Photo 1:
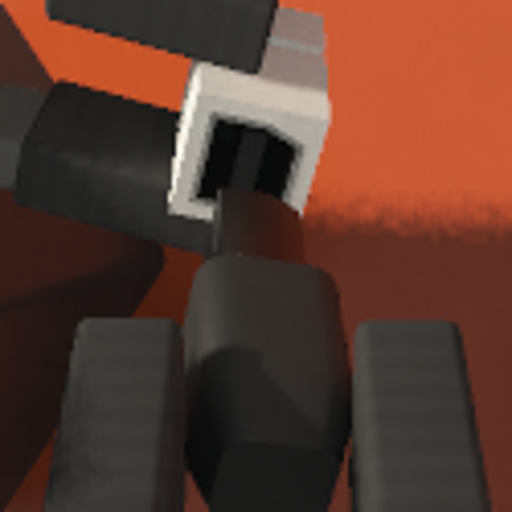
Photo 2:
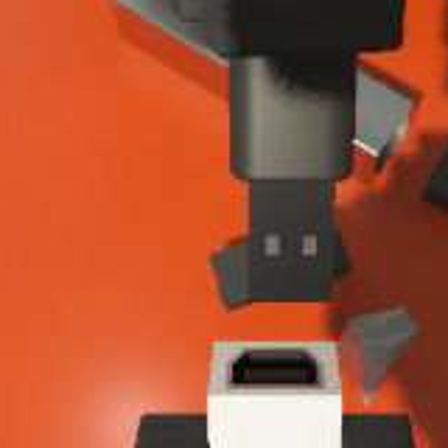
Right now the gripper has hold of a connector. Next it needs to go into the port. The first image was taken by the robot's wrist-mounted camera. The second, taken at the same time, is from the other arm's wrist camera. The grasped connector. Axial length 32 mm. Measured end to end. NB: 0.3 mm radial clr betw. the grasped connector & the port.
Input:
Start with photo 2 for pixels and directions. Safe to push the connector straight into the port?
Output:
No. Tilt the connector's tail end 4° toward the viewer, pivoting on its tip. Shift the connector 1.4 mm to the left and 0.8 mm toward the viewer. Then push it straight in.
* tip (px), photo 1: [251, 229]
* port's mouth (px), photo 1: [247, 167]
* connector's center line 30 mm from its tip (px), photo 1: [272, 467]
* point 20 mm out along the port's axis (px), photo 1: [243, 294]
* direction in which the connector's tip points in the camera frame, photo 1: [-0.06, -0.57, 0.82]
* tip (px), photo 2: [288, 291]
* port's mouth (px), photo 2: [274, 367]
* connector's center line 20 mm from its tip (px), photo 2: [291, 84]
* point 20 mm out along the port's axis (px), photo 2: [274, 176]
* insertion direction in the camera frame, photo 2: [0.00, 0.91, 0.42]
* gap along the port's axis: 8.1 mm
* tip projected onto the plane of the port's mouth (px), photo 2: [288, 364]
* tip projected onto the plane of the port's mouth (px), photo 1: [252, 181]

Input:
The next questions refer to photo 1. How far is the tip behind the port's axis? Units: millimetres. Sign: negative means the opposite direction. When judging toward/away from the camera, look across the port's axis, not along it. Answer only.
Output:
1.5
